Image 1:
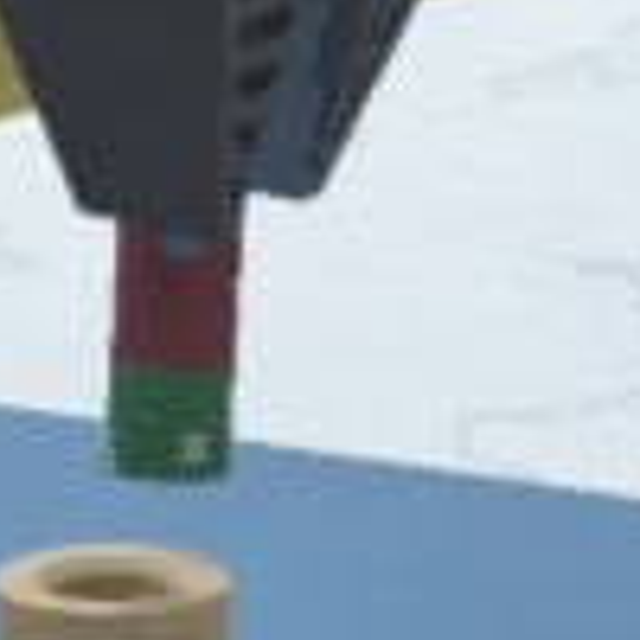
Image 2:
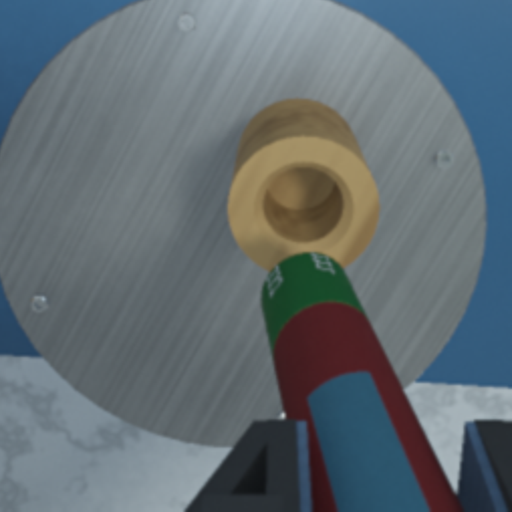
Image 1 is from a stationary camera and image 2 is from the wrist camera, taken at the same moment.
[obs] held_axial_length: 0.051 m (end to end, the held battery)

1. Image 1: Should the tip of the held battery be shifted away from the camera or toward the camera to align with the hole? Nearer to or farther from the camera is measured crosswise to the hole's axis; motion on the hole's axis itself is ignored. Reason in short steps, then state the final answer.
Image 1: tip at x=166, y=474, hole at x=111, y=578
Image 2: tip at x=305, y=292, hole at x=303, y=209
Let g be the gap along the axis, d the offset away from image 1's camera, and s the offset to the right in image 1
s ≈ 6.3 mm
In image 1 it looks 11.6 mm out along the axis: 0.96 g + 0.29 d = 11.6
In image 2 it looks -1.3 mm across the axis (right is positive): 0.94 d + 0.35 s = -1.3
Solving: g = 13.2 mm, d = -3.7 mm
Answer: Away

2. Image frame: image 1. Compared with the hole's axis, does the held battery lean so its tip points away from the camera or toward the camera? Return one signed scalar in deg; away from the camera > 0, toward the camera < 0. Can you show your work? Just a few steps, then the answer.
If it were straight, the held battery would be seen about 74° from end-on
It's seen about 82° from end-on
Its tail end leans 82 - 74 = 8° away from the camera, so its tip points toward the camera
Answer: -8

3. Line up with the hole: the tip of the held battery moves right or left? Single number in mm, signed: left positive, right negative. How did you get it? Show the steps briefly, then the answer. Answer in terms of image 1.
Tip at x=166, y=474, hole at x=111, y=578
Gap along the axis ≈ 13.2 mm
Pushed straight in, it lands at x=167, y=587
Its miss has a component of 55.7 px right
Scale that way ≈ 8.82 px/mm
Offset = 55.7 / 8.82 = 6.3 mm
Answer: +6.3

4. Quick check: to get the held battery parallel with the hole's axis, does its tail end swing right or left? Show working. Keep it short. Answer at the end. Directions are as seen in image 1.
Tip at x=166, y=474
20 mm back along its center line: x=176, y=298
If it were straight, that would be at x=165, y=302
The difference has a component of 11.2 px right
At about 8.98 px/mm, that's 11.2 / 8.98 = 1.2 mm
Its tail end leans asin(1.2 / 20) = 3° that way, so its tip points left
Answer: Left
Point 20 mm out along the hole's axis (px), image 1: x=109, y=409
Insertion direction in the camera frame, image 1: [0.04, 0.95, 0.32]
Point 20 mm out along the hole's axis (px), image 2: x=311, y=275
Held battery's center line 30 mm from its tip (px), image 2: x=366, y=468
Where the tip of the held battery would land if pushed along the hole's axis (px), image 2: x=301, y=247
